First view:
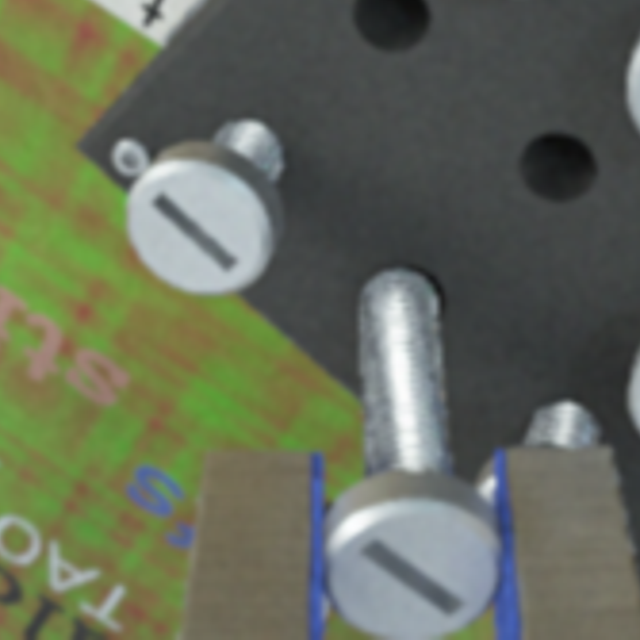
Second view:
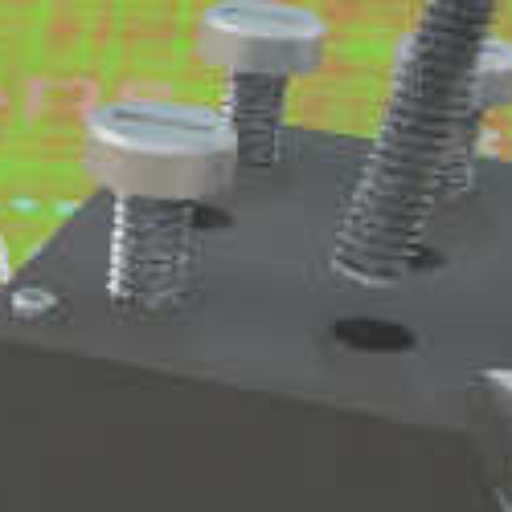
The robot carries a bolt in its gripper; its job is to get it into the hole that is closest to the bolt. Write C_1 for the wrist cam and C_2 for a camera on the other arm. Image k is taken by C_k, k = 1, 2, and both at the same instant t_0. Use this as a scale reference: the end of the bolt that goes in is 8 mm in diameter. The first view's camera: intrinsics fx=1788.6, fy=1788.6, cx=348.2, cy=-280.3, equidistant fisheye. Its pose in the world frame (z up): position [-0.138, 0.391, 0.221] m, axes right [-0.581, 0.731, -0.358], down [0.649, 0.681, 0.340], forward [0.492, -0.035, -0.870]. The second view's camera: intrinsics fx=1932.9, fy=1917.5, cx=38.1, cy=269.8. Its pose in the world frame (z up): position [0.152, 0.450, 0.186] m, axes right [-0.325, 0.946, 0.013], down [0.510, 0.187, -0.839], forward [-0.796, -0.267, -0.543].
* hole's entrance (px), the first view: (408, 298)
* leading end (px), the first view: (398, 300)
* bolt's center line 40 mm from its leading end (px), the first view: (409, 521)
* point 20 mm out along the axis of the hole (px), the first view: (366, 397)
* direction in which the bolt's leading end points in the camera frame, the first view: [0.00, -0.18, 0.98]
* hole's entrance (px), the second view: (374, 334)
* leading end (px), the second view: (366, 276)
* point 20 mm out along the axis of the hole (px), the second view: (403, 145)
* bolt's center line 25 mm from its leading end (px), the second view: (450, 37)
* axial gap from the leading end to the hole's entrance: 5.2 mm
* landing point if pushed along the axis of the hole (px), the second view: (359, 323)
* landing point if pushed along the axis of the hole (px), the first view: (408, 276)

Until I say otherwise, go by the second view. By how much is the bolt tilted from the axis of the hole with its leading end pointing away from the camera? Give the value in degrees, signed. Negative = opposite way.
-10

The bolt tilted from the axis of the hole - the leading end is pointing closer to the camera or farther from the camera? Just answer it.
closer

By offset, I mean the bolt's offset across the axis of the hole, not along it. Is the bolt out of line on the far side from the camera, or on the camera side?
On the far side from the camera, 2.2 mm.

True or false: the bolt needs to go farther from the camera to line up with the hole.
False

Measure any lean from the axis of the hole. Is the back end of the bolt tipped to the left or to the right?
right
